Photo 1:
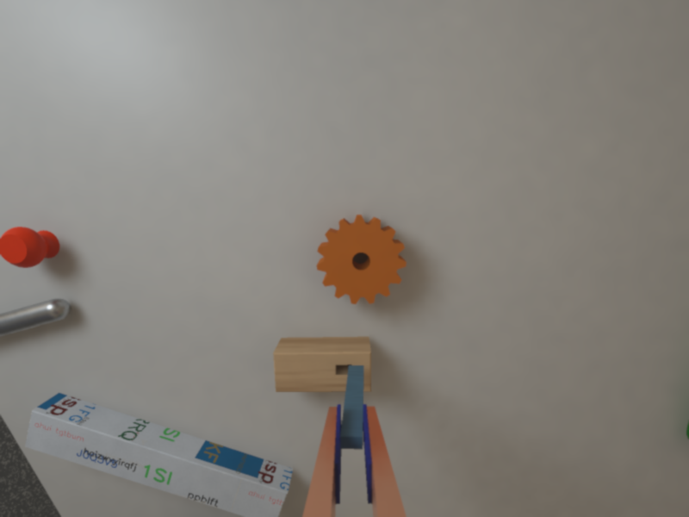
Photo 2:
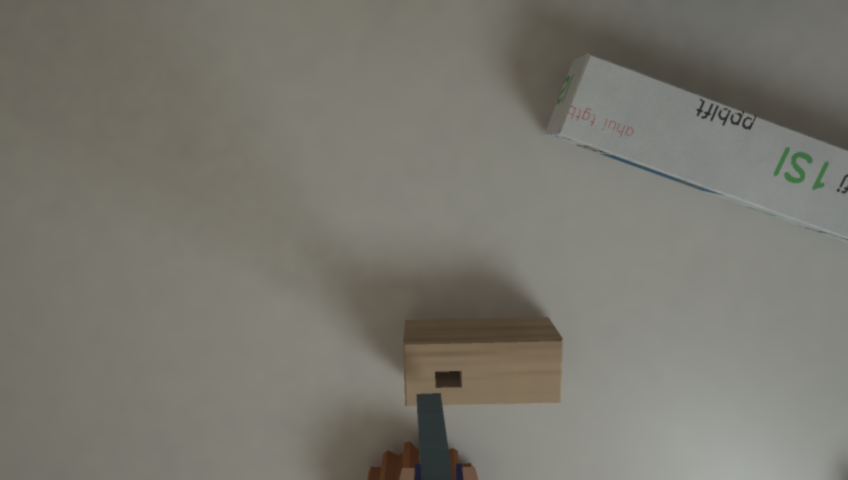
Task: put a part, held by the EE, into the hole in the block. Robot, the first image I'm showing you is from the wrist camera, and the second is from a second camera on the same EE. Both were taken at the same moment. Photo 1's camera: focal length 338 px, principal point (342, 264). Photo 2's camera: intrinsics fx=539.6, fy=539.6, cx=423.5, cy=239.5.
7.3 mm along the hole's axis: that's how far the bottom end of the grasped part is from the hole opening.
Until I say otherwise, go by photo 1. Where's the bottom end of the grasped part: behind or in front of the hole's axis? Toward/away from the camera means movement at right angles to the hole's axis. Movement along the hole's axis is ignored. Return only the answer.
in front
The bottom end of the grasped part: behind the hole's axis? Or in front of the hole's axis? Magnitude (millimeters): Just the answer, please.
in front, 3.9 mm
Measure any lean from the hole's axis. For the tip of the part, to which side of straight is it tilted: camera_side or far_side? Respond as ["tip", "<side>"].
["tip", "far_side"]
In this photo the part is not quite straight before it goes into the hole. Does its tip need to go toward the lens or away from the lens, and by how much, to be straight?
Toward the lens, 2.1°
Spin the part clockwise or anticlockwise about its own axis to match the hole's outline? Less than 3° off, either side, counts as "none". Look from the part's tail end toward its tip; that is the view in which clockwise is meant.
none
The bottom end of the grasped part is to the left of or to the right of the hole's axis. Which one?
right
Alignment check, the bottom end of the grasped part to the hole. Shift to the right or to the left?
left
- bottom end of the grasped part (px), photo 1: (356, 369)
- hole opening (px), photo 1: (343, 369)
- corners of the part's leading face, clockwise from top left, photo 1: (348, 365), (363, 365), (363, 374), (348, 374)
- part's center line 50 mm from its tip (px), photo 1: (352, 427)
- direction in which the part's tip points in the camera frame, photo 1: [0.07, -0.14, 0.99]
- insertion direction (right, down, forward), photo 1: [0.03, -0.18, 0.98]
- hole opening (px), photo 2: (448, 379)
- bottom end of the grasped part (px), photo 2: (428, 400)
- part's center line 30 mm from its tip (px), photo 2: (434, 455)
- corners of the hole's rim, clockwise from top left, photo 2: (435, 371), (461, 370), (461, 387), (435, 387)
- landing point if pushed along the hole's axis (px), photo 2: (428, 389)
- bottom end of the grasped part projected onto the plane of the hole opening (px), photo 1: (356, 363)
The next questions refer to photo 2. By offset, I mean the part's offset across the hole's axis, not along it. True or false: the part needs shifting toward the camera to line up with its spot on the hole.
True
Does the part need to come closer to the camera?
Yes.
